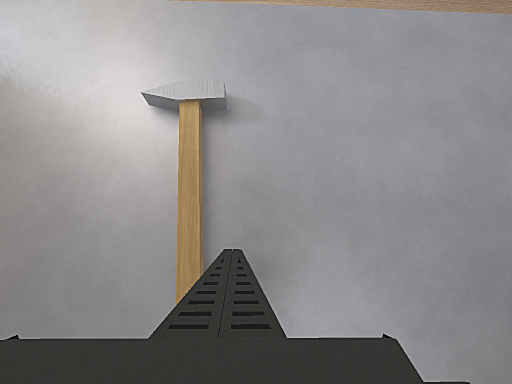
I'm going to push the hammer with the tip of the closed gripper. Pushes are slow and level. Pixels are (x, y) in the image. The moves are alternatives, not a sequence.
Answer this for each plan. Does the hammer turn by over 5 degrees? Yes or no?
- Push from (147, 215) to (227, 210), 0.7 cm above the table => Yes
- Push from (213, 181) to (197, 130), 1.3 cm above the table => Yes
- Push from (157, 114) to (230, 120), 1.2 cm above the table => Yes
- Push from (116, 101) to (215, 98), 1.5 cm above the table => Yes
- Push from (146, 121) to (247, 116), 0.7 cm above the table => Yes
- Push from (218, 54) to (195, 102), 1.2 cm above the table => No
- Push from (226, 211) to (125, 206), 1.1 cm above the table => Yes
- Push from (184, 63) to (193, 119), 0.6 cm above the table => No
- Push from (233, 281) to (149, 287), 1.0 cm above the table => Yes
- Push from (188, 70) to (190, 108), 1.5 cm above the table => No
